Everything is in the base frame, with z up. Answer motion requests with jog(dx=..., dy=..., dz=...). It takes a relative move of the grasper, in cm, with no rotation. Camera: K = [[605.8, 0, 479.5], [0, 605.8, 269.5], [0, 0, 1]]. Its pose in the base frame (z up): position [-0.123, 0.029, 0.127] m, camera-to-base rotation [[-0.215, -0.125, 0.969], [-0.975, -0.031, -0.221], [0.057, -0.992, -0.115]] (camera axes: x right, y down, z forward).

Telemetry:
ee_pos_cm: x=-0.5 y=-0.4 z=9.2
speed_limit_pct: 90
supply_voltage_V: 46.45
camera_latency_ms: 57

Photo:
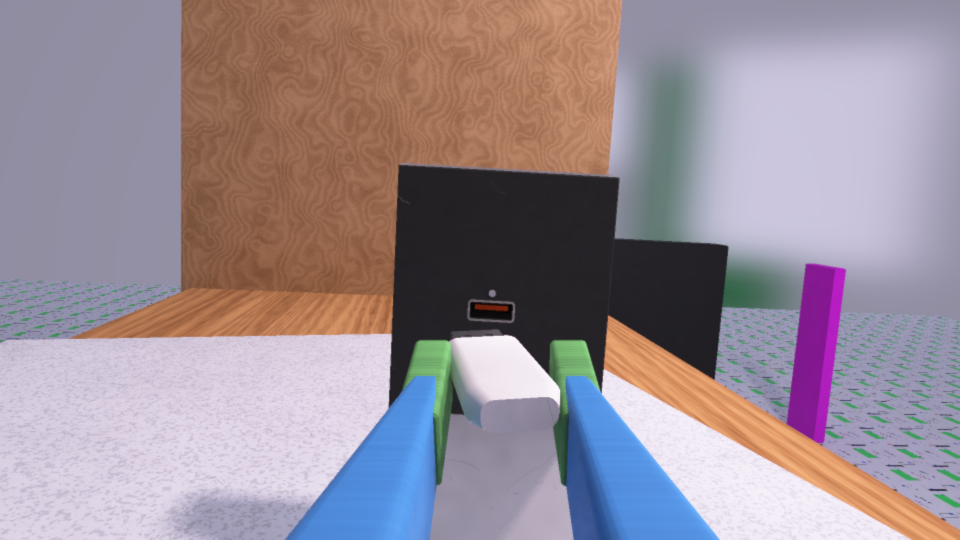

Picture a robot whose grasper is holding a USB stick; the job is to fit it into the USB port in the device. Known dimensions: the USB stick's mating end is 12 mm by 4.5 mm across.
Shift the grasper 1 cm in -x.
jog(dx=-1.0, dy=0.0, dz=0.0)
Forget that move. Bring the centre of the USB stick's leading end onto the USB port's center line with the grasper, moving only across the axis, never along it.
jog(dx=-0.1, dy=-0.4, dz=0.2)
